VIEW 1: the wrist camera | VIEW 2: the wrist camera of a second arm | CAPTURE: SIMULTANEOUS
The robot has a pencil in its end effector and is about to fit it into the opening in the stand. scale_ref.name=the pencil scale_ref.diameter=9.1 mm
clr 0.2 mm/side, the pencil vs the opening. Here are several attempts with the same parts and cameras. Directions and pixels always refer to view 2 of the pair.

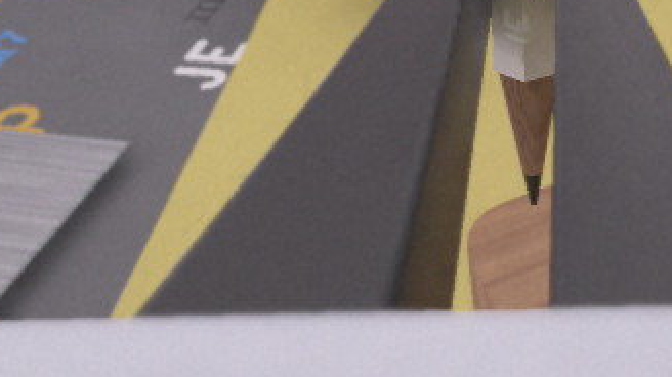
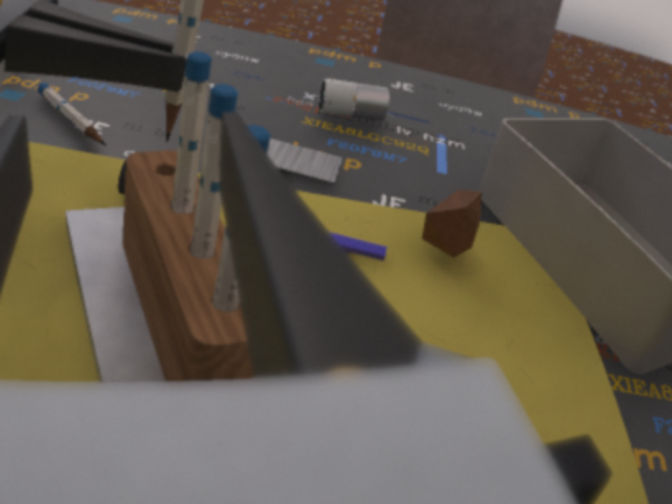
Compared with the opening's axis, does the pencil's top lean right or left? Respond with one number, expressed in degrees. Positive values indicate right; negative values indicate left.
4
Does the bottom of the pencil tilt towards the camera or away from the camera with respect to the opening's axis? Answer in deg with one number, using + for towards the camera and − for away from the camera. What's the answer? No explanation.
-1
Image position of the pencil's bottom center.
(166, 141)
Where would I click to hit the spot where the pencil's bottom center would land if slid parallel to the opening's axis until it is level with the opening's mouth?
(165, 159)

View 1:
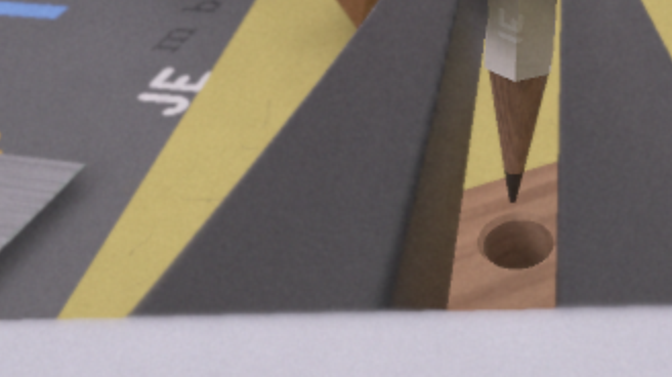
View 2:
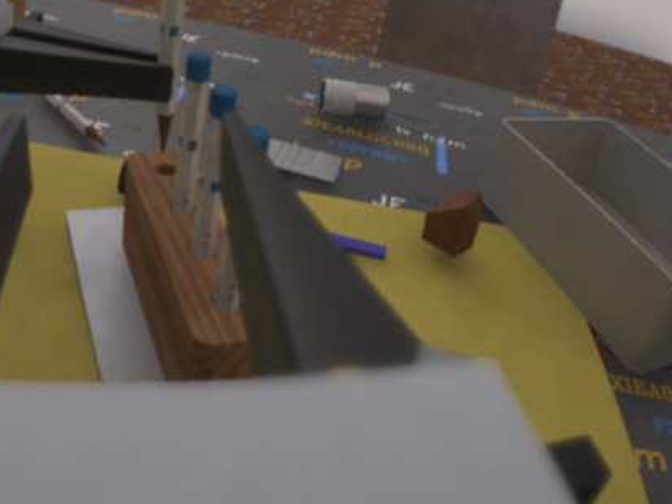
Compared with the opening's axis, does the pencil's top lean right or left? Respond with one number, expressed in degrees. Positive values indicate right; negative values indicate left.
-1
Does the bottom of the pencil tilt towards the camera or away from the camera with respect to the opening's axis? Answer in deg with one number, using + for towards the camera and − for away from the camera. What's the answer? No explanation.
-4
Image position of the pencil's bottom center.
(162, 151)
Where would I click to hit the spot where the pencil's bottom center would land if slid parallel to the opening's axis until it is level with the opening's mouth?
(161, 167)

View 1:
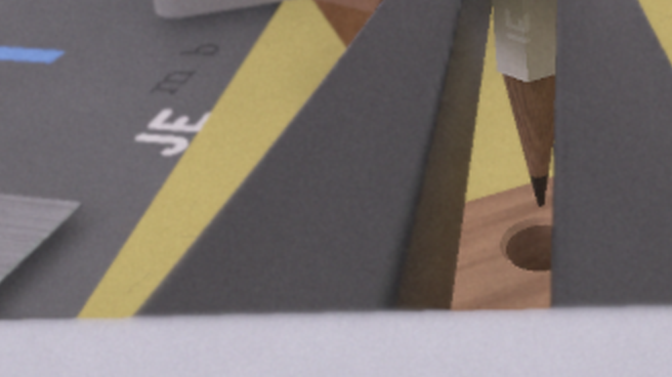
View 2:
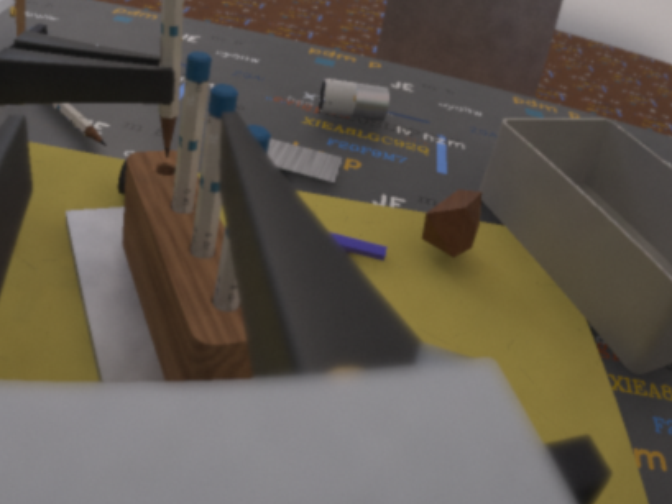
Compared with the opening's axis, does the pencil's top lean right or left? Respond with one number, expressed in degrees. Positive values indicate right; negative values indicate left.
-3
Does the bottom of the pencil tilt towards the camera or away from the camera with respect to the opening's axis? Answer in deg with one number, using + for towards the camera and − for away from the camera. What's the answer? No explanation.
2
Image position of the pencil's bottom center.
(166, 157)
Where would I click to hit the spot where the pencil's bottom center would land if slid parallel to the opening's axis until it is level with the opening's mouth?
(165, 169)

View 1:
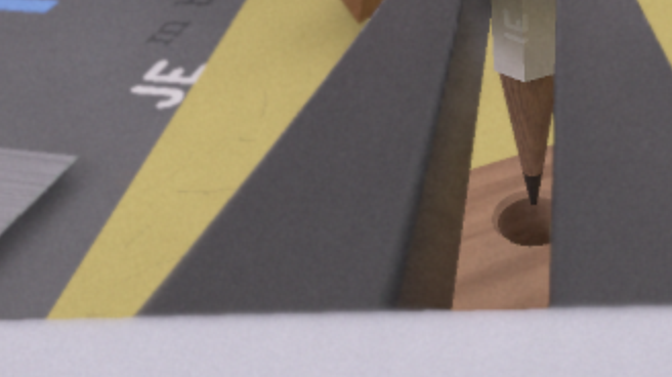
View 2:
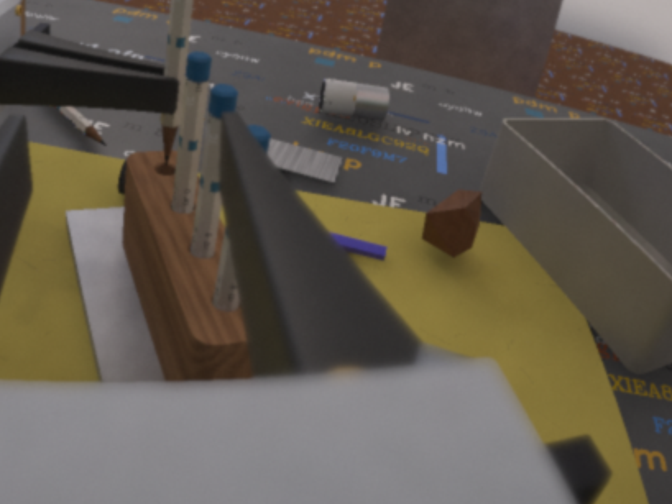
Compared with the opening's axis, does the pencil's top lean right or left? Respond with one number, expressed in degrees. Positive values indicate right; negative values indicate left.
0
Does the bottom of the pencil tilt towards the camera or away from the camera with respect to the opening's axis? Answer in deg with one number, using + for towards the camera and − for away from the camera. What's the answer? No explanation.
0
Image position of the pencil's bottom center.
(166, 164)
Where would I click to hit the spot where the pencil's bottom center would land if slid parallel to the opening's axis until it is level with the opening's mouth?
(165, 169)
